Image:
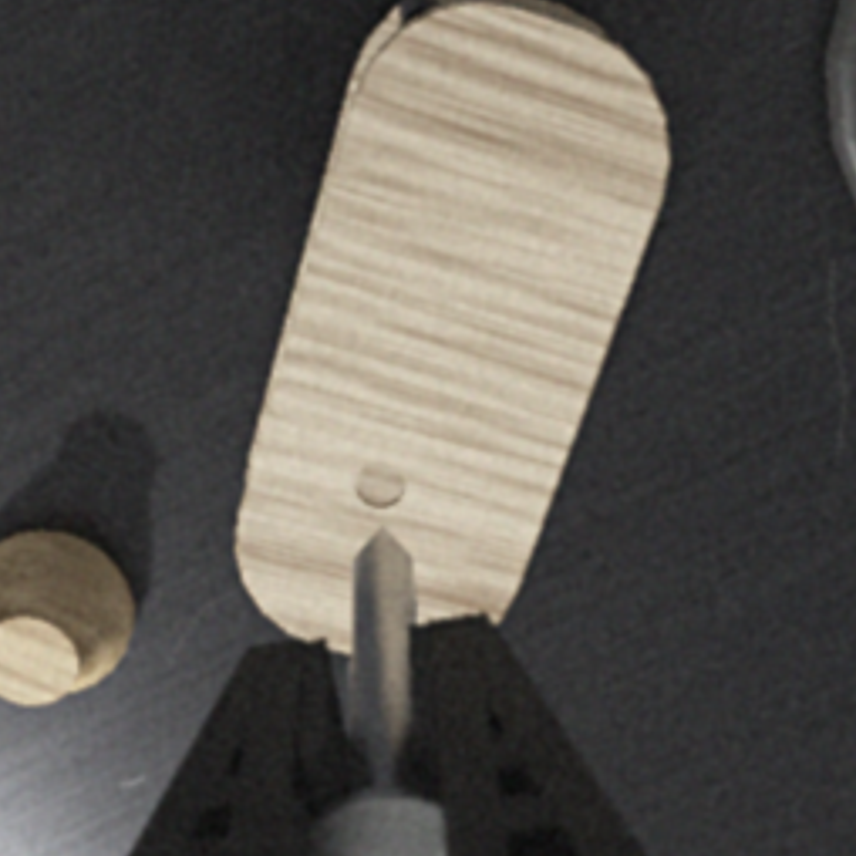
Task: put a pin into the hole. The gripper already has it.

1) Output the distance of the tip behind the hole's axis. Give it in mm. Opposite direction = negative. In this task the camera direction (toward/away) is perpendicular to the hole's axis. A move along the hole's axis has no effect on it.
-13
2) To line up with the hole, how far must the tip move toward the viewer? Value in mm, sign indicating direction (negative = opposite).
-13
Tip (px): (382, 530)
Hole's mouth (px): (380, 485)
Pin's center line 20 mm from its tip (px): (384, 632)
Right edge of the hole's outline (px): (405, 485)
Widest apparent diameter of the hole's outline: 50 px
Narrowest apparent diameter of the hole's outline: 47 px
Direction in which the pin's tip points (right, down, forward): [-0.05, -0.48, 0.87]
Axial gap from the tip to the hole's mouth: 42 mm
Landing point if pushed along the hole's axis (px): (379, 380)
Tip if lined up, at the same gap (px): (384, 654)
